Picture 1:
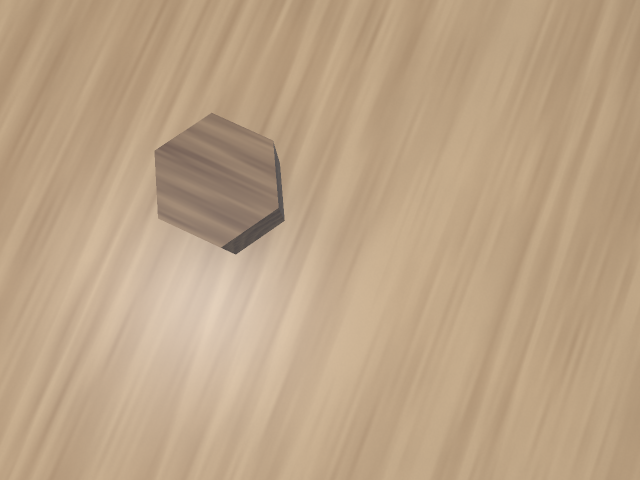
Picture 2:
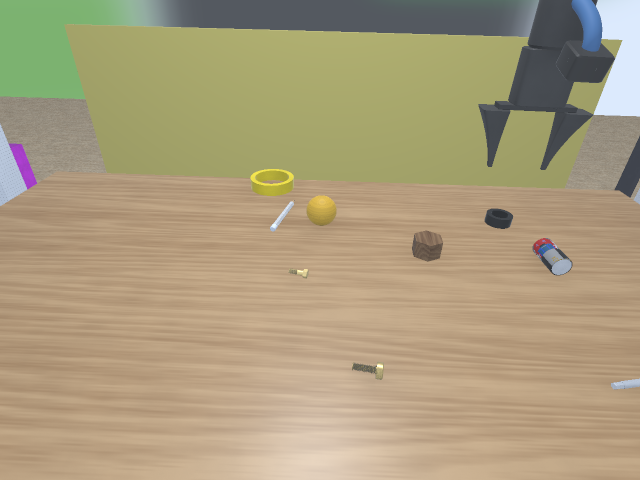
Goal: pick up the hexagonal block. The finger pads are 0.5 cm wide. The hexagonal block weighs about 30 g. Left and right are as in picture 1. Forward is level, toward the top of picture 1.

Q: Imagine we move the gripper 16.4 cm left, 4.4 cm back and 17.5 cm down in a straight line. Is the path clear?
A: Yes.
